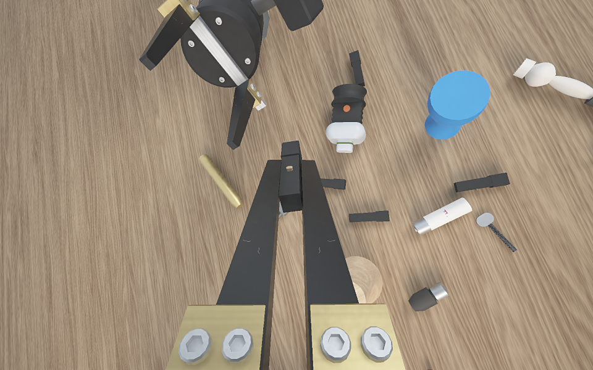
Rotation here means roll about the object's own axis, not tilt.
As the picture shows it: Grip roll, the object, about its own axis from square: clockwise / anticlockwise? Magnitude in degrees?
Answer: 10° anticlockwise
